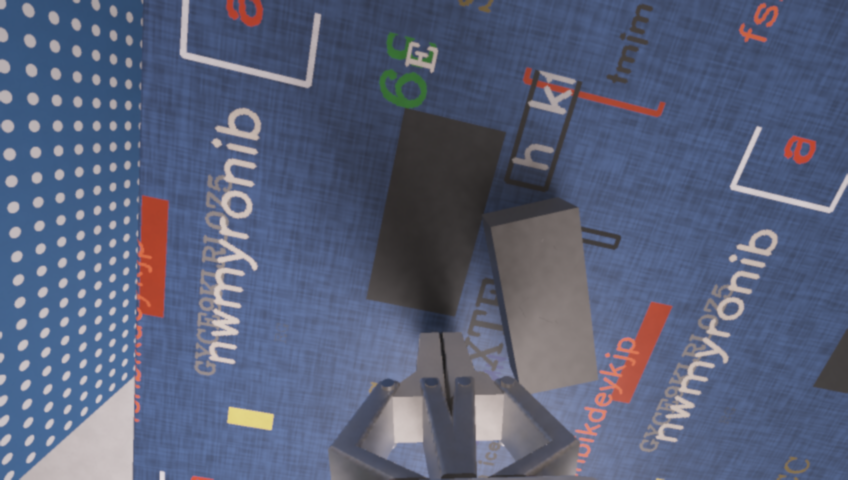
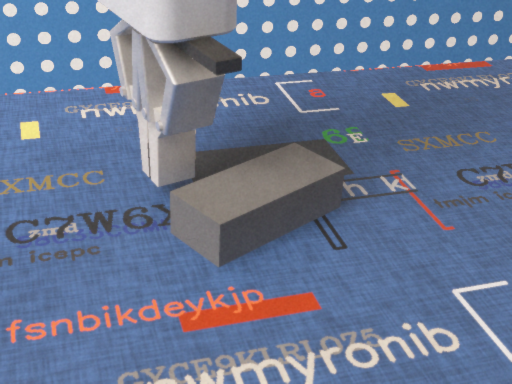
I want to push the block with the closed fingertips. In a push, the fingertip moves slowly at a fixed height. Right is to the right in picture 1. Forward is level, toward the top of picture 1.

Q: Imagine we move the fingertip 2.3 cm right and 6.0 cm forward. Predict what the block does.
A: It slides, and turns clockwise by about 20° (seen from above).
